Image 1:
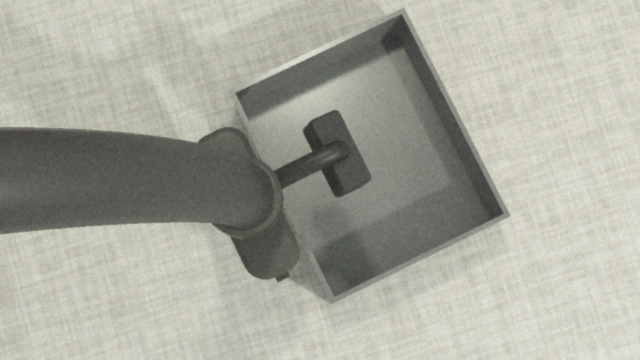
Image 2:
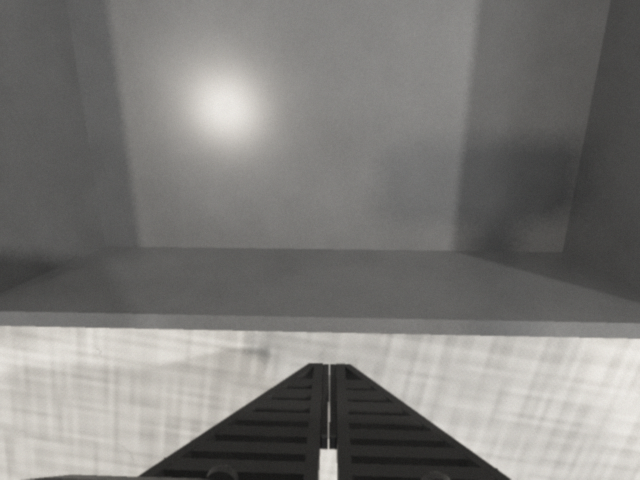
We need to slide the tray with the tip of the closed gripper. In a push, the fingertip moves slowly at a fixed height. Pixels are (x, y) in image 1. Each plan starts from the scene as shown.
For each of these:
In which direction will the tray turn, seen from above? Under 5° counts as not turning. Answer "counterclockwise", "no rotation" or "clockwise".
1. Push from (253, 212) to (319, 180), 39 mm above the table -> no rotation
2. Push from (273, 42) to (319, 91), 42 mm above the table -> no rotation
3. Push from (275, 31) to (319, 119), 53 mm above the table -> counterclockwise
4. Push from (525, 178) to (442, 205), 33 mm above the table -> clockwise
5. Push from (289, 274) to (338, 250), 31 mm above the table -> counterclockwise
